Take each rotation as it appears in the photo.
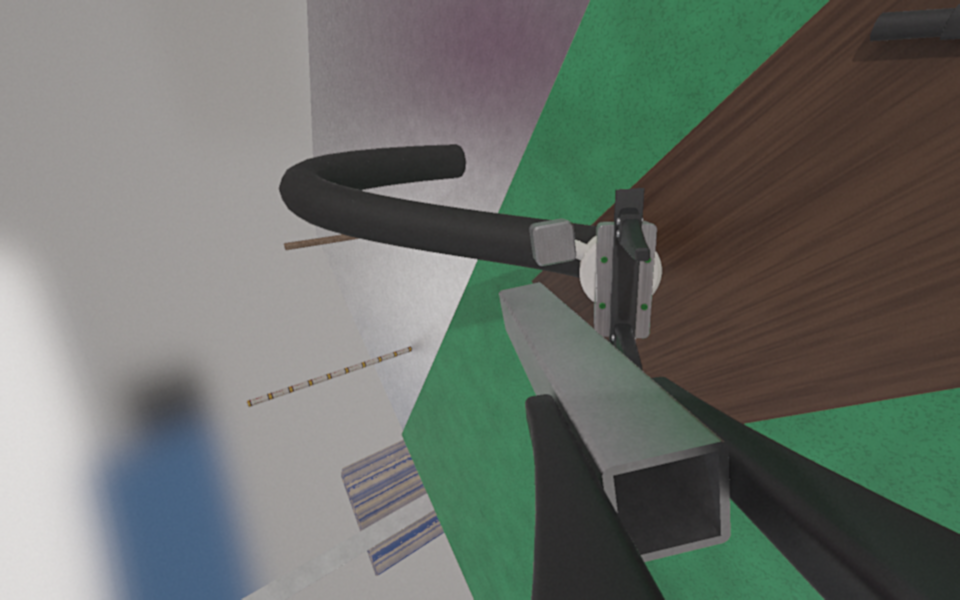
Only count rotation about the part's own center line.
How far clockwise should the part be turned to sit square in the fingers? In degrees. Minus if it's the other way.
5
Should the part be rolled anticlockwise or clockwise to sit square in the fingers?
clockwise
